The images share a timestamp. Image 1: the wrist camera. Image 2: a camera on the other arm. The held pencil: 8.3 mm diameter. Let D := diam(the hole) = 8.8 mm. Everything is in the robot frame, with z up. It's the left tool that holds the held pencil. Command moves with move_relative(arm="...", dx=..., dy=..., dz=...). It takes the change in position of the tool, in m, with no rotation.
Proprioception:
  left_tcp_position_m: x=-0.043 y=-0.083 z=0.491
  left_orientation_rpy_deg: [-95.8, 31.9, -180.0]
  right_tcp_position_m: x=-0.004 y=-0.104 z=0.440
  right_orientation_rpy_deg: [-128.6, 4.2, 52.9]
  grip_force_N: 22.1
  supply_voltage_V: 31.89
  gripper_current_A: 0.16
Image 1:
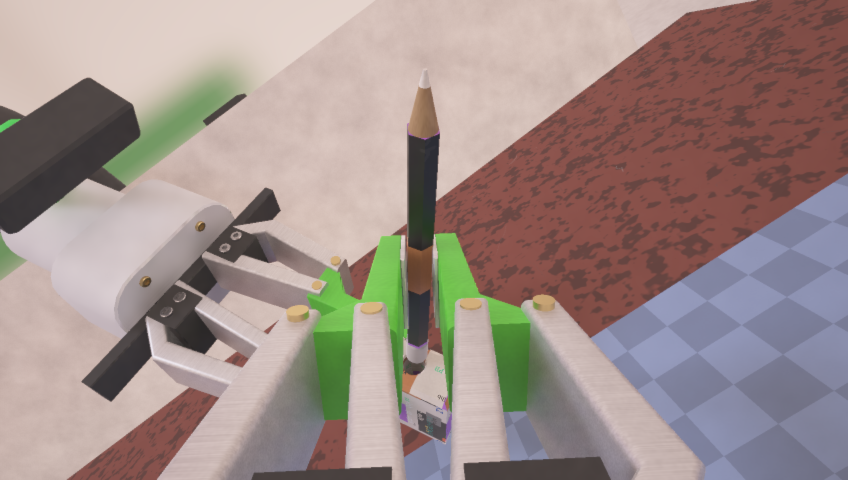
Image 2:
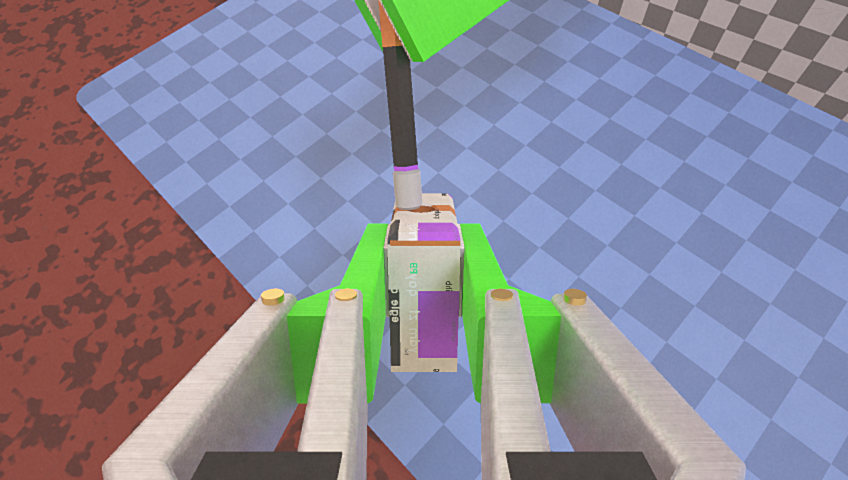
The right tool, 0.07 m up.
move_relative(arm="right", dx=0.000, dy=0.000, dz=0.070)
